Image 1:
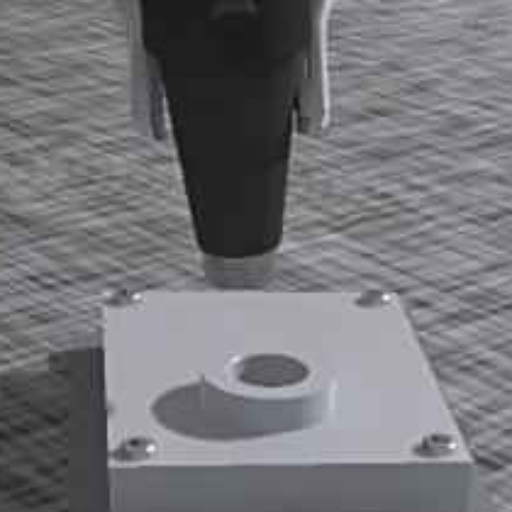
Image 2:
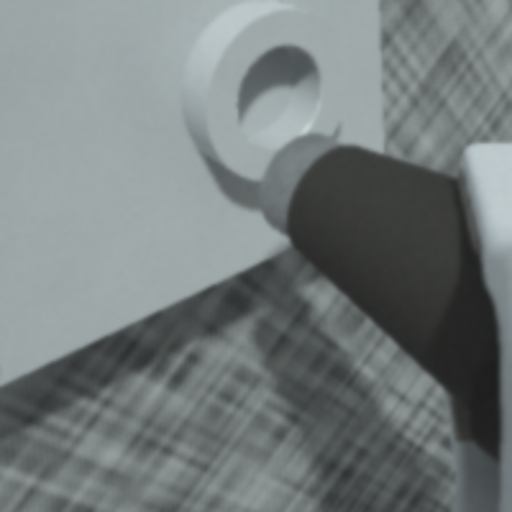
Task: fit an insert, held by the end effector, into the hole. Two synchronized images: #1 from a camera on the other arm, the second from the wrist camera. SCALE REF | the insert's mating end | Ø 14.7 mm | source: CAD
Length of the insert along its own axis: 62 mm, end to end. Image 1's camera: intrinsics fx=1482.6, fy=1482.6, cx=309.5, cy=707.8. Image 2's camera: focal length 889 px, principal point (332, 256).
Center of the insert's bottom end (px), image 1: (241, 275)
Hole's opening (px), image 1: (268, 369)
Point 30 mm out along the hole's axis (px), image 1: (273, 217)
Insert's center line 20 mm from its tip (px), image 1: (235, 172)
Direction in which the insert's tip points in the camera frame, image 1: [0.02, 0.76, 0.65]
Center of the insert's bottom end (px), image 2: (299, 181)
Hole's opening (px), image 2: (281, 98)
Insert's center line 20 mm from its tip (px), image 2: (403, 243)
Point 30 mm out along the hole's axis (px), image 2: (419, 161)
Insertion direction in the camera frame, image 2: [-0.63, -0.39, 0.67]
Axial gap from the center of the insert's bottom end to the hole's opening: 0.0156 m
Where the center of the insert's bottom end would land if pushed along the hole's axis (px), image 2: (235, 146)
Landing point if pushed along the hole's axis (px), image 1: (239, 351)
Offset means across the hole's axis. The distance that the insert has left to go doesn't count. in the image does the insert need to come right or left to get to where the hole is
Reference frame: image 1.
right
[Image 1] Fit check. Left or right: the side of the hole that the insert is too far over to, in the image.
Left
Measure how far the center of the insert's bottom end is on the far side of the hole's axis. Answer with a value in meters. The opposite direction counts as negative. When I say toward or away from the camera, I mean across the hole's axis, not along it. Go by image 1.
0.0085
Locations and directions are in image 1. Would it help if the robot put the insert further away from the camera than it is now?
No
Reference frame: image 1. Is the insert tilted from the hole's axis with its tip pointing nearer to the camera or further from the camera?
Further
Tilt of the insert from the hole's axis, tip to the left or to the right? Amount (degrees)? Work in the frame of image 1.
4° right
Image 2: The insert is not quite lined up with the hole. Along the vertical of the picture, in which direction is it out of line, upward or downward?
Downward
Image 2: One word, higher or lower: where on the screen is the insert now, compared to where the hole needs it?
lower
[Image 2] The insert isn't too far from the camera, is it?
No, it isn't.
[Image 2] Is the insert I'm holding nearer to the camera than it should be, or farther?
It's nearer than it should be.
